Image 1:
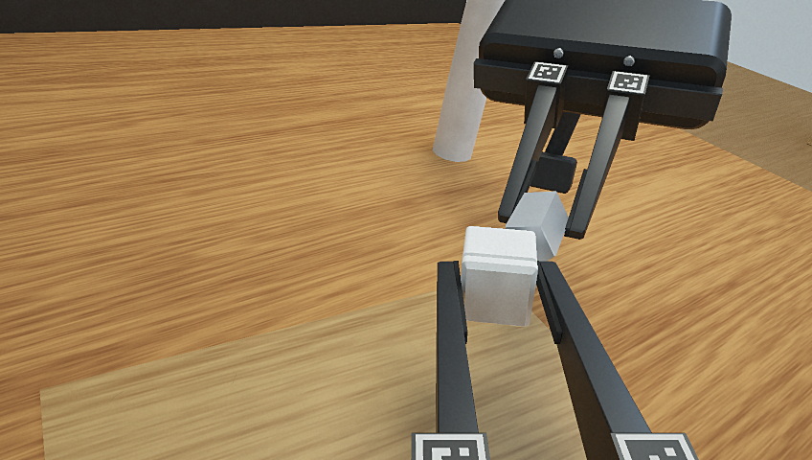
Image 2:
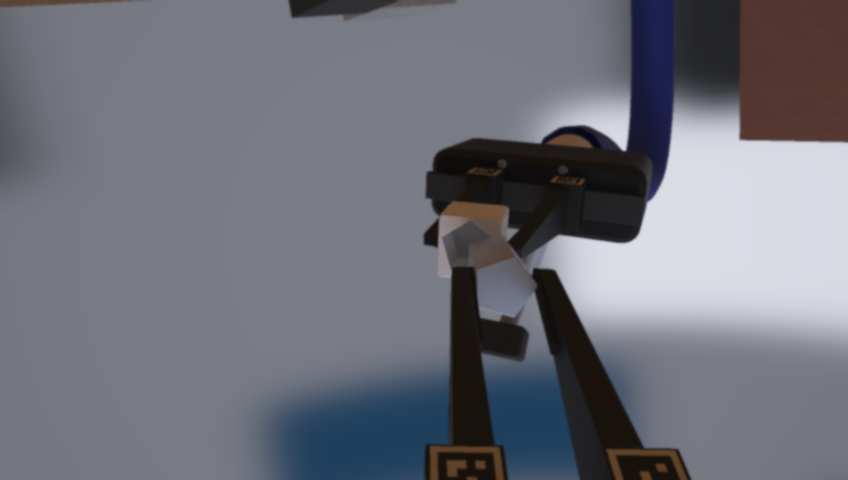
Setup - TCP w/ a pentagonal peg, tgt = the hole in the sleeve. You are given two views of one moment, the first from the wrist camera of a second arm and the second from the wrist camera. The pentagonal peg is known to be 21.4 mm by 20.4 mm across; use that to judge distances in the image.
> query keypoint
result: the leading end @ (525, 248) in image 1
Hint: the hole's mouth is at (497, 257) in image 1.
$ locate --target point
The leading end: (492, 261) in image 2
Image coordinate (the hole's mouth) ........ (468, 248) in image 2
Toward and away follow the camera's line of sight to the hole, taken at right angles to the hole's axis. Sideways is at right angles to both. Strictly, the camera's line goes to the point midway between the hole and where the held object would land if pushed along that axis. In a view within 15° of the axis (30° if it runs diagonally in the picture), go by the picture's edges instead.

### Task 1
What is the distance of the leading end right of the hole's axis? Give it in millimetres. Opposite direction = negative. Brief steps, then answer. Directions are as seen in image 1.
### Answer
Leading end at (525, 248), hole at (497, 257)
Gap along the axis ≈ 3.9 mm
Pushed straight in, it lands at (525, 254)
Its miss has a component of 28.1 px right
Scale that way ≈ 2.75 px/mm
Offset = 28.1 / 2.75 = 10.2 mm
So: 10.2
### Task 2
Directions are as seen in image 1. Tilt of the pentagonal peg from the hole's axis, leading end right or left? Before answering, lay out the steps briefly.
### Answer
Leading end at (525, 248)
30 mm back along its center line: (541, 215)
If it were straight, that would be at (524, 207)
The difference has a component of 17.0 px right
At about 2.46 px/mm, that's 17.0 / 2.46 = 6.9 mm
Its rear end leans asin(6.9 / 30) = 13° that way, so its leading end points left
So: Left
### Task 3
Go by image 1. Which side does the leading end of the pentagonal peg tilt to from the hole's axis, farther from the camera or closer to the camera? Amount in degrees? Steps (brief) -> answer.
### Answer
Leading end at (525, 248)
30 mm back along its center line: (541, 215)
If it were straight, that would be at (524, 207)
The difference has a component of 6.8 px farther from the camera
At about 2.08 px/mm, that's 6.8 / 2.08 = 3.3 mm
Its rear end leans asin(3.3 / 30) = 6° that way, so its leading end points closer to the camera
So: Closer, 6 degrees
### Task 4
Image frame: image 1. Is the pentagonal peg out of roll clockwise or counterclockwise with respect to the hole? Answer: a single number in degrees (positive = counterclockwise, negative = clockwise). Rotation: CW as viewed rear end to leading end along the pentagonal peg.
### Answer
-14
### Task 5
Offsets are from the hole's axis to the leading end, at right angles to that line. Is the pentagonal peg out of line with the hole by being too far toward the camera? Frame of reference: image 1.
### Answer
Yes
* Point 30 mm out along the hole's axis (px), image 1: (499, 216)
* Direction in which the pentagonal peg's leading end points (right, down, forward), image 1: [-0.38, 0.42, -0.82]
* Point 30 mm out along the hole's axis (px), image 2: (453, 274)
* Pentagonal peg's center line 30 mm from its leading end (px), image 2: (502, 283)
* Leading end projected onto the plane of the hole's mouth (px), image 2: (493, 258)
